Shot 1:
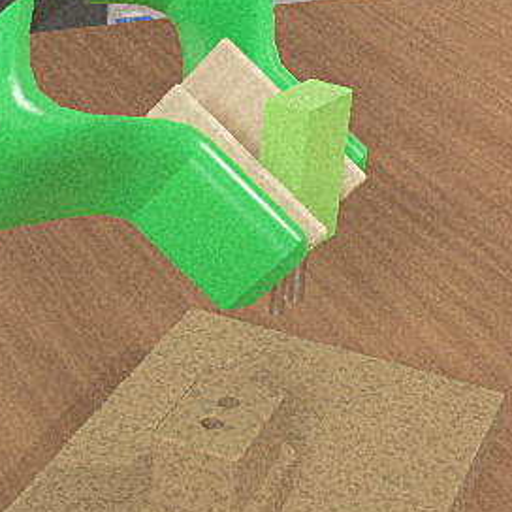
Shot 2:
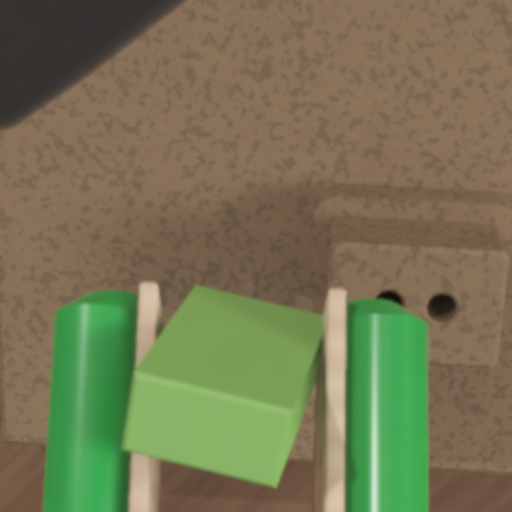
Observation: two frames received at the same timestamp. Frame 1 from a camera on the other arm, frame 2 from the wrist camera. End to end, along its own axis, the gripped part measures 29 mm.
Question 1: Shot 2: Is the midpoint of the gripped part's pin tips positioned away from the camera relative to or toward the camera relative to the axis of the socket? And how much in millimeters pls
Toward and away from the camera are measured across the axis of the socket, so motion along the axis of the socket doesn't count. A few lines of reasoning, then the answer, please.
Shot 2: tip at (274, 299), socket at (415, 307)
Shot 1: tip at (286, 305), socket at (220, 410)
Let g be the gap along the axis, d the offset away from shot 2's camera, and s the offset to the right in shot 2
s ≈ -12.8 mm
In shot 2 it looks -1.9 mm out along the axis: 0.32 g + 0.94 d + 0.15 s = -1.9
In shot 1 it looks 14.0 mm out along the axis: 0.82 g + 0.21 d - 0.54 s = 14.0
Solving: g = 9.5 mm, d = -3.2 mm
=> 3.2 mm toward
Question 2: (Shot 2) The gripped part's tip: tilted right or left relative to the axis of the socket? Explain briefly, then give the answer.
Tip at (274, 299)
20 mm back along its center line: (230, 383)
If it were straight, that would be at (256, 384)
The difference has a component of 26.6 px left
At about 13.39 px/mm, that's 26.6 / 13.39 = 2.0 mm
Its tail end leans asin(2.0 / 20) = 6° that way, so its tip points right
=> Right
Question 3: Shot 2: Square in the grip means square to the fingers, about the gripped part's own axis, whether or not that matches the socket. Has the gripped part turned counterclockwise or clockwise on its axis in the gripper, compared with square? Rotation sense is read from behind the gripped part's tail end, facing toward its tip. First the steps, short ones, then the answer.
Across its tip, its midline runs from (236, 290) to (313, 309)
Square in the fingers, that would run from (235, 296) to (313, 303)
So it's rolled about 9° clockwise
=> Clockwise
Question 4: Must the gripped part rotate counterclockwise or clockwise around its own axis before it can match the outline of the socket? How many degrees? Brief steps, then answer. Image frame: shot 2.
Across its tip, its midline runs from (236, 290) to (313, 309)
Matched to the socket, that would run from (235, 296) to (313, 303)
So it's rolled about 9° clockwise
=> 9 degrees counterclockwise
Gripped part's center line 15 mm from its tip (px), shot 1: (297, 198)
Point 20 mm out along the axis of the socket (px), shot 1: (227, 274)
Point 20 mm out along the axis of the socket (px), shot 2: (421, 386)
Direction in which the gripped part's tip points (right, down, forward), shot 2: [0.15, -0.41, 0.90]
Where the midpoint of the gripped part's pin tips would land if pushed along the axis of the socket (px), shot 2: (281, 267)
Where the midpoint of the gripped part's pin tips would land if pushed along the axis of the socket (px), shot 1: (281, 367)
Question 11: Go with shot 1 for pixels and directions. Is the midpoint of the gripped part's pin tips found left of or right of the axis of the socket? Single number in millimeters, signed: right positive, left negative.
7.5
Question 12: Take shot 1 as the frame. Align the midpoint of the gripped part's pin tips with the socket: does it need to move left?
Yes
